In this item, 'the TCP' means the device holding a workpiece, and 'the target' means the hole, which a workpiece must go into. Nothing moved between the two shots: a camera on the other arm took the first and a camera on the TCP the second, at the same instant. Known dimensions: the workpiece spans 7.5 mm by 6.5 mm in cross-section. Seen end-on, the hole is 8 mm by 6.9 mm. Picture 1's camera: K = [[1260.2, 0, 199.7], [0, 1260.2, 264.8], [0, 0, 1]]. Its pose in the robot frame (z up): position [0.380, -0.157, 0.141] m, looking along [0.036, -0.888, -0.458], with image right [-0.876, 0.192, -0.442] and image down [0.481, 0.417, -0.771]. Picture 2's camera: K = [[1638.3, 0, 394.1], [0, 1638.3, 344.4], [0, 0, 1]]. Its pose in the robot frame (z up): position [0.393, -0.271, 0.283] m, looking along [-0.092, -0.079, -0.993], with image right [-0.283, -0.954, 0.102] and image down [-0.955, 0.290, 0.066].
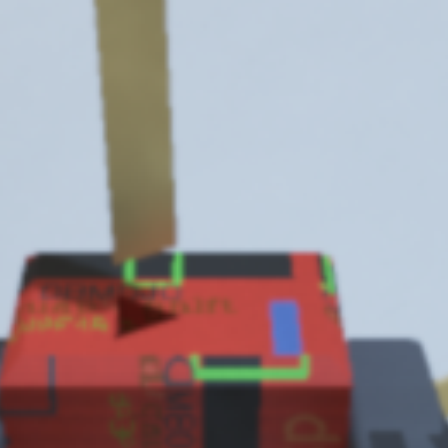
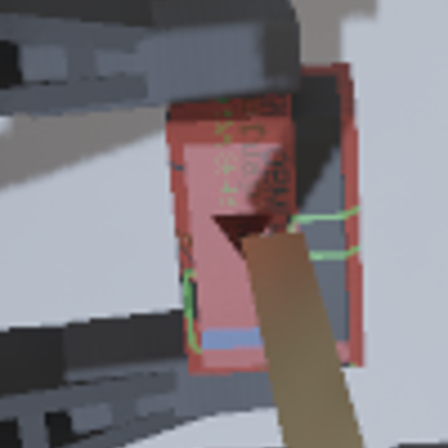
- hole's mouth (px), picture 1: [138, 316]
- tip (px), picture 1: [136, 247]
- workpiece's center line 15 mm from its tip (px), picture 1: [127, 113]
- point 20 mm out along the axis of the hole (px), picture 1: [132, 148]
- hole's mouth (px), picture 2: [243, 230]
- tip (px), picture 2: [272, 250]
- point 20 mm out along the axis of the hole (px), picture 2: [240, 308]
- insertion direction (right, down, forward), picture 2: [-0.06, -0.50, 0.86]
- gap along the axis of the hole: 6.2 mm
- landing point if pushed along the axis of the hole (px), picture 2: [273, 227]
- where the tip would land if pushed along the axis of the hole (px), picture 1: [138, 296]

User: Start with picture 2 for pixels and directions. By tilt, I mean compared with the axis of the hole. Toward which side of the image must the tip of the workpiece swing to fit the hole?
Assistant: Right

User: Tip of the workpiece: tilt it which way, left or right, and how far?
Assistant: 5.8° to the right

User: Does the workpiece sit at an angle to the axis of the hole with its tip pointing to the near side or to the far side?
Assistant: far side

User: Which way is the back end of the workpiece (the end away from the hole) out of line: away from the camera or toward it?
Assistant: Toward it

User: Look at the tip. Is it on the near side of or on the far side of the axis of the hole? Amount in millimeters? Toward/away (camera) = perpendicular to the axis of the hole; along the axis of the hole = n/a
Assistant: 0.5 mm to the near side

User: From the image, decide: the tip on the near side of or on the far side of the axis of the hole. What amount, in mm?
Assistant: 0.5 mm to the near side
